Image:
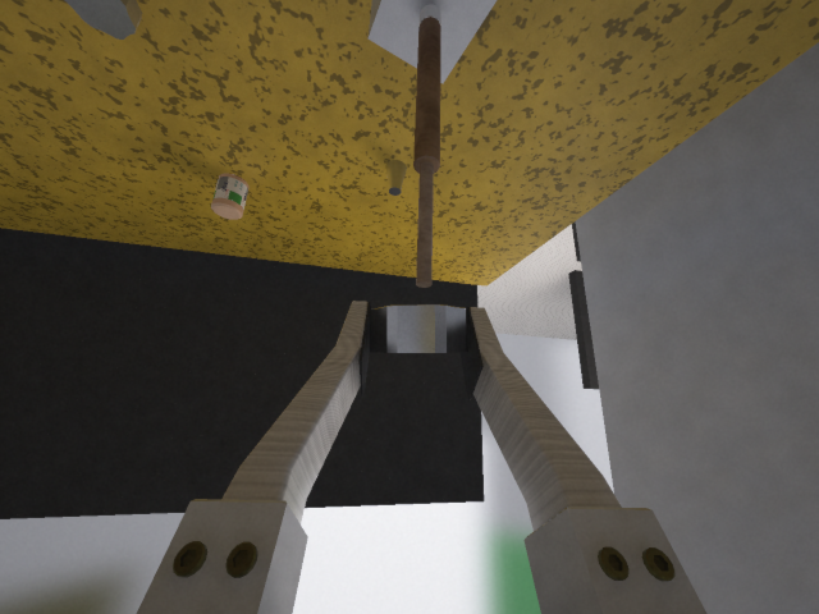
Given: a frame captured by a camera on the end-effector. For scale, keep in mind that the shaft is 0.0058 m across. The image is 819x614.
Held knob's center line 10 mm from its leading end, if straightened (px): (417, 337)
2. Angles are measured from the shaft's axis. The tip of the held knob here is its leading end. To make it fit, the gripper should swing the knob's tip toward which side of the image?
Right
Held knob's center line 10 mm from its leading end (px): (418, 337)
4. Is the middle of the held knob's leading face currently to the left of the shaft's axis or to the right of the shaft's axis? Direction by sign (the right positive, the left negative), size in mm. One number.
-1.9
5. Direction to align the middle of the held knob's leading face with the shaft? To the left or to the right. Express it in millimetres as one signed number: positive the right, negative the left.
1.9
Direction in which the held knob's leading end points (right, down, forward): [-0.01, -0.99, 0.12]
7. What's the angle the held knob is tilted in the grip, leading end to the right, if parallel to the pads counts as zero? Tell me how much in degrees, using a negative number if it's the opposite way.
-3
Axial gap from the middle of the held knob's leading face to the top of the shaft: 9.5 mm
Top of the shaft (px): (423, 284)
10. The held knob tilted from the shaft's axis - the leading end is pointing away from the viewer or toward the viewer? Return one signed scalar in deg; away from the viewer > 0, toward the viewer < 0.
-10
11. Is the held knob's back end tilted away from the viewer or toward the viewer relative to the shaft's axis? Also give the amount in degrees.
10 degrees away
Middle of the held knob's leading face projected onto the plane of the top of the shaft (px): (418, 285)
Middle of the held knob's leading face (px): (418, 310)
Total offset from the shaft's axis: 2.2 mm
